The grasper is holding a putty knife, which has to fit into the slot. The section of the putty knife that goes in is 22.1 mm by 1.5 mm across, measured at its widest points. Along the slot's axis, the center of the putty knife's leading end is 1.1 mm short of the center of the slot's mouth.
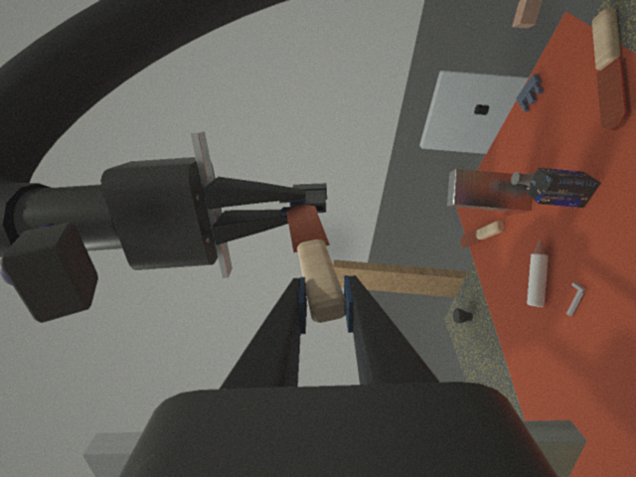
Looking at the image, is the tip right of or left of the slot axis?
left
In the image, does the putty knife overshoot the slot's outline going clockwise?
No.
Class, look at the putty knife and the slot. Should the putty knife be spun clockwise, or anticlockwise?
clockwise
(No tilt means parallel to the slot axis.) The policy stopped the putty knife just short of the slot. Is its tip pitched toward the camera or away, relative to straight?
Its tip is pitched toward the camera.
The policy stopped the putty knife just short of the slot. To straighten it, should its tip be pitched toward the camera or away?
Its tip should be pitched away from the camera.
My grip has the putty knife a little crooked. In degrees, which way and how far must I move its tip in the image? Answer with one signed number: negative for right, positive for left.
-10°
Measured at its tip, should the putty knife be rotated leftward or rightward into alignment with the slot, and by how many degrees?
Rightward, 10°
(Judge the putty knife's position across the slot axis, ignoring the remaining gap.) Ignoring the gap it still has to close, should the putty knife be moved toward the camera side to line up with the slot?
No
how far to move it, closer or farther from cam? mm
farther, 1 mm
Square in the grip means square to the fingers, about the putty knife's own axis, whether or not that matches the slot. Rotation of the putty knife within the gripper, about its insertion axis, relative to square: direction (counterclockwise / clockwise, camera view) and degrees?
counterclockwise, 6°
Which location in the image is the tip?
(299, 206)
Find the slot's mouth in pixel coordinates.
(308, 208)
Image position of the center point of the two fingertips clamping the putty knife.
(325, 290)
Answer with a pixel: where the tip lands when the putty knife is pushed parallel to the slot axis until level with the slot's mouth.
(299, 205)
